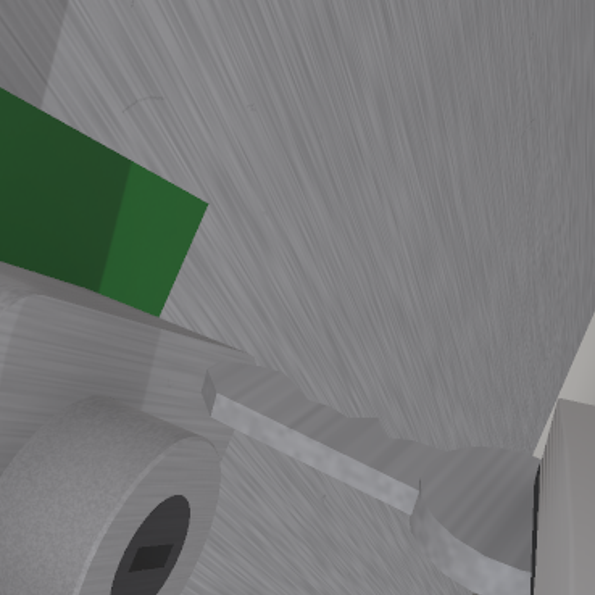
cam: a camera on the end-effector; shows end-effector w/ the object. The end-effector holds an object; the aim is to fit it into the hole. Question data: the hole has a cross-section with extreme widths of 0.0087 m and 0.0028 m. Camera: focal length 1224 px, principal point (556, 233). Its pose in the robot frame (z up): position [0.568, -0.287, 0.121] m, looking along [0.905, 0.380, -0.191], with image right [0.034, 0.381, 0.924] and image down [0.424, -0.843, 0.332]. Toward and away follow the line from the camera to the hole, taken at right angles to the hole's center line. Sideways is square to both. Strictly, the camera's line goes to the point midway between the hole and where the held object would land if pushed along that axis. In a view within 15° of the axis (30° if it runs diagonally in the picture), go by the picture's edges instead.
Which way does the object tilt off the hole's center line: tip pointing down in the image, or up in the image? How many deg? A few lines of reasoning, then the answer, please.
Tip at (211, 376)
30 mm back along its center line: (498, 514)
If it were straight, that would be at (506, 495)
The difference has a component of 19.9 px down in the image
At about 11.54 px/mm, that's 19.9 / 11.54 = 1.7 mm
Its rear end leans asin(1.7 / 30) = 3° that way, so its tip points up in the image
Final answer: up, 3°

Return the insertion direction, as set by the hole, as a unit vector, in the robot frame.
[0.00, 0.00, -1.00]

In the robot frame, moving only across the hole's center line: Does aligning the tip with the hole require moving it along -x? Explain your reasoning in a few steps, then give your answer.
Move down in the image ≈ 18.4 mm, along [0.10, -1.00, 0.00]
Move farther from the camera ≈ 24.8 mm, along [1.00, 0.10, 0.00]
x: 18.4 × 0.1 + 24.8 × 1.0 = 26.6 mm
Final answer: no

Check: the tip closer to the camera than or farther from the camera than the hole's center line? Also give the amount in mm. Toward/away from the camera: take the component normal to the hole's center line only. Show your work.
Tip at (211, 376), hole at (151, 557)
Gap along the axis ≈ 7.5 mm
Pushed straight in, it lands at (142, 347)
Its miss has a component of 102.0 px closer to the camera
Scale that way ≈ 4.12 px/mm
Offset = 102.0 / 4.12 = 24.8 mm
Final answer: closer, 24.8 mm

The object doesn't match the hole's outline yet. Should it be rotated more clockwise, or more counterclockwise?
It should be rotated more clockwise.

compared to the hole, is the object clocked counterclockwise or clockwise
counterclockwise

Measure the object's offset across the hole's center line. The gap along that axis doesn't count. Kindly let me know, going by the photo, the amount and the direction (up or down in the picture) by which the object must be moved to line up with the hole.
Down, 18.4 mm

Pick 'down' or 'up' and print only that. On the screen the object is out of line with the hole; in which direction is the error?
up

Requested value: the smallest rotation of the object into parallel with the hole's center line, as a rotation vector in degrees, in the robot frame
[-3, -1, 0]

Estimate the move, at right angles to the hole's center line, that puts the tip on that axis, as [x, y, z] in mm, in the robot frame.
[26.5, -15.8, 0.0]
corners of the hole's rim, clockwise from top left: (138, 547), (173, 543), (163, 567), (127, 572)
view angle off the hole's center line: 68°
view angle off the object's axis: 67°
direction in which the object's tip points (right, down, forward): [-0.90, -0.38, 0.20]
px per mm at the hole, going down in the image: 9.8
